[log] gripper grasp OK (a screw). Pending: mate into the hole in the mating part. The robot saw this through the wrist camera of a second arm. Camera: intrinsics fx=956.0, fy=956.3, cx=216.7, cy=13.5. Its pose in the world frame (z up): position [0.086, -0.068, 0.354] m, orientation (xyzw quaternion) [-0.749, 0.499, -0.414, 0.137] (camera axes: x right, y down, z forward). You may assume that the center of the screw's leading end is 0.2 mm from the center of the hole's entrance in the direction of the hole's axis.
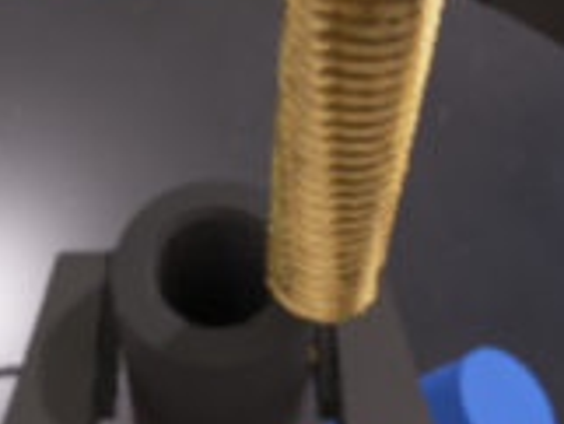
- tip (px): (322, 273)
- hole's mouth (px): (217, 266)
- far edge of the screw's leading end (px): (323, 227)
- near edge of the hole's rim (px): (210, 324)
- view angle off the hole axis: 30.9°
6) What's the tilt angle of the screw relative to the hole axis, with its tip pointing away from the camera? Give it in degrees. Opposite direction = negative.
0.0
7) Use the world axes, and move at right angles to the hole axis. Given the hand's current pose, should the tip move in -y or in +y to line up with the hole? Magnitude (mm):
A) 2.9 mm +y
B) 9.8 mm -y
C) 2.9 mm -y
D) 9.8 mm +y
D
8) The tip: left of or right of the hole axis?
right
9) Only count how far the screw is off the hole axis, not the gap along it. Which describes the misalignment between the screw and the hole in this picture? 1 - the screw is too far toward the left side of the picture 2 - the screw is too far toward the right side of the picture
2
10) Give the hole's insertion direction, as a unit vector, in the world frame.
[0.07, -0.48, -0.87]
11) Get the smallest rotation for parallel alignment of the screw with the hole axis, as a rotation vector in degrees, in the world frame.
[0, 0, 0]
